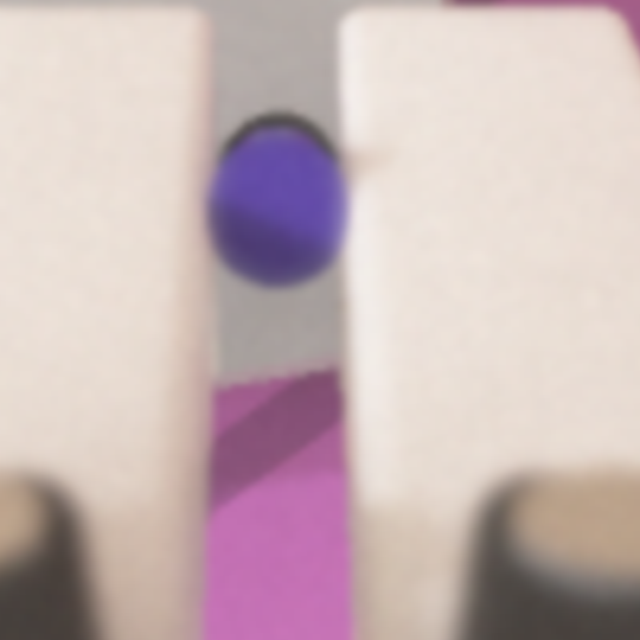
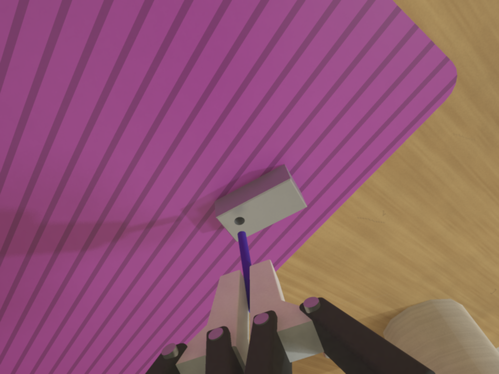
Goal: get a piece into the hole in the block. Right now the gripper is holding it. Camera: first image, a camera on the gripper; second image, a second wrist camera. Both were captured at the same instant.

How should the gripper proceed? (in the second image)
It's lined up and straight, so guide it straight in.
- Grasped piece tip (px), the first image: (278, 179)
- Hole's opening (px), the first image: (278, 174)
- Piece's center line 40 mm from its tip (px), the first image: (277, 210)
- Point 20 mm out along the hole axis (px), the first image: (278, 185)
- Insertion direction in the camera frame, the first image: [0.00, 0.13, 0.99]
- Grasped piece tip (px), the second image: (241, 234)
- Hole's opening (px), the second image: (239, 221)
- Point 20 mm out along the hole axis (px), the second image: (244, 249)
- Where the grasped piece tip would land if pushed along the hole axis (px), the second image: (239, 221)
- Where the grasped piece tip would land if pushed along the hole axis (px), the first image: (278, 174)
